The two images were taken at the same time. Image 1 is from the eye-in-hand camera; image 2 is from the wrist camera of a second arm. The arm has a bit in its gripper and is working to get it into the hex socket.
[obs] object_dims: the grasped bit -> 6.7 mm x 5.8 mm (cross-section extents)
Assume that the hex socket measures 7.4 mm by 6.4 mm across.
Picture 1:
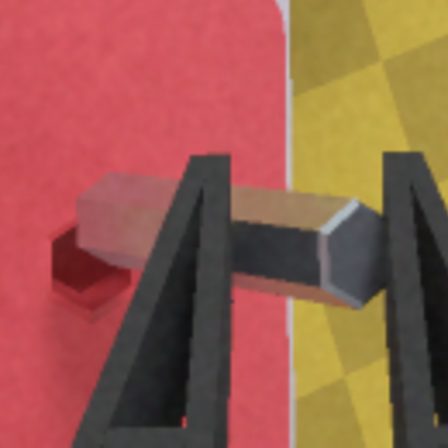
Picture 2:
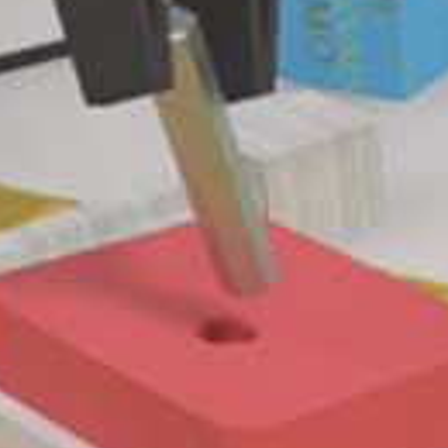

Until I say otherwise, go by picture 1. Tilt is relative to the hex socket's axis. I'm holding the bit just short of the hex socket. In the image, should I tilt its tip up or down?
Up

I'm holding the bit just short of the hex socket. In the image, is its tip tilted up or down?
Down

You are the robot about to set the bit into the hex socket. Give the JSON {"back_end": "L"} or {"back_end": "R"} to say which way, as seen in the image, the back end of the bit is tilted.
{"back_end": "R"}

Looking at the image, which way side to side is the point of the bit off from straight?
Left

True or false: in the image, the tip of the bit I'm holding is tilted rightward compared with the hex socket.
False

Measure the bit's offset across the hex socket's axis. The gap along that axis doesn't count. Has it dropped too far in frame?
No
